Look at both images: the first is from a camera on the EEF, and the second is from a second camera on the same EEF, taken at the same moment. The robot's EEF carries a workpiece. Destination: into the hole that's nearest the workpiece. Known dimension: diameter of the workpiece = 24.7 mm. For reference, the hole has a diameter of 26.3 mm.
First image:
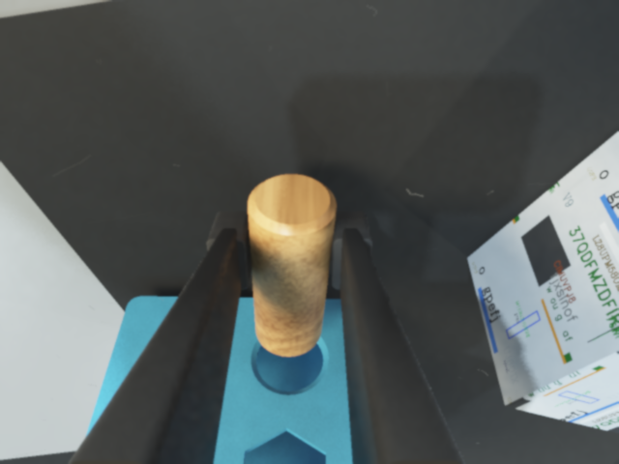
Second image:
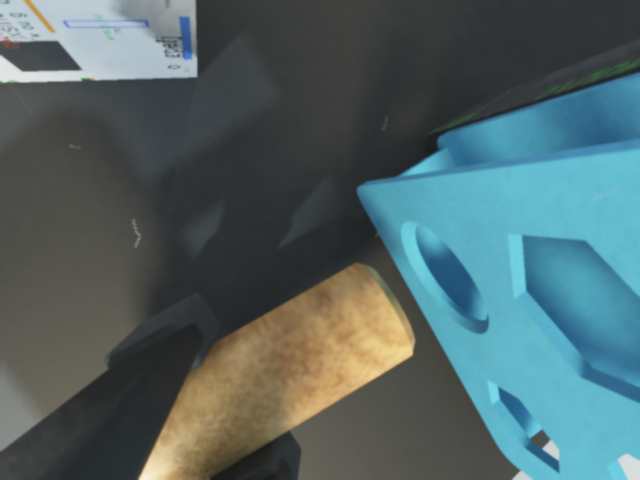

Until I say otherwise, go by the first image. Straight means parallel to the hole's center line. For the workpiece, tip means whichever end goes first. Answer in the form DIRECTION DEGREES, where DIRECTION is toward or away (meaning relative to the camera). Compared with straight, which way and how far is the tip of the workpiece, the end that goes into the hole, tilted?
toward 2.3
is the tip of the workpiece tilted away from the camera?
no
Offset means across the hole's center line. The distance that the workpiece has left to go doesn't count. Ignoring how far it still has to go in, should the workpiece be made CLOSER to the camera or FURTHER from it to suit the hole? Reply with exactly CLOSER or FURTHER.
CLOSER
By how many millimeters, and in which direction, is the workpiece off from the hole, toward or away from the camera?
4.9 mm away from the camera
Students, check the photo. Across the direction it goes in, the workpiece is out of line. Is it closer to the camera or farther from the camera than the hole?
Farther
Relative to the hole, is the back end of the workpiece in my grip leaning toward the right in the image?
Yes
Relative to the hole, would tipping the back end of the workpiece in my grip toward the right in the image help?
No
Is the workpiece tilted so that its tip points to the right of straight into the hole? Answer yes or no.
no
